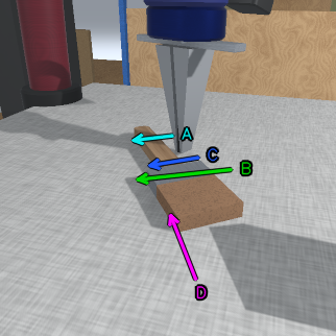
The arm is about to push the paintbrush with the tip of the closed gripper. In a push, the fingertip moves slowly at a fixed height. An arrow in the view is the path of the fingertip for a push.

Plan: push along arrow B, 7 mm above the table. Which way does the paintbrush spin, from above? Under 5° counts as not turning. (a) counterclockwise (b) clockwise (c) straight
b
